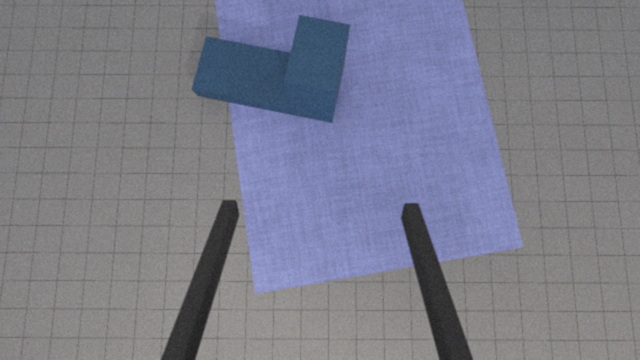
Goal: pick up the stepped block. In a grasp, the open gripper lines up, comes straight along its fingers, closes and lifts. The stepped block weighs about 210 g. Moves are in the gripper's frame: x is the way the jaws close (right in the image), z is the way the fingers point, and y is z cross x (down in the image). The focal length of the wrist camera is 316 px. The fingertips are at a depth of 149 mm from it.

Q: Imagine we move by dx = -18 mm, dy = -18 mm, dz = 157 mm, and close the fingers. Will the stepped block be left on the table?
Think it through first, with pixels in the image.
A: Open fingertips: [254, 62] and [346, 64]
Their height above the table: 45 mm
Way in: clear.
The fingers overlap it by 46 mm from their tips.
Width at the pads: 44 mm
Once gripped, the pads press on it head-on.
Weight: about 210 g
Center of mass: [293, 75]
The pads can hold that.
Answer: No.

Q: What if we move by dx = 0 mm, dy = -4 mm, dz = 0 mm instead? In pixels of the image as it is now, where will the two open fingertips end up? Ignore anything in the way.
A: [237, 200] and [403, 203]

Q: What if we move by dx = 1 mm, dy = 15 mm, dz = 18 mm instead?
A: [251, 204] and [392, 207]
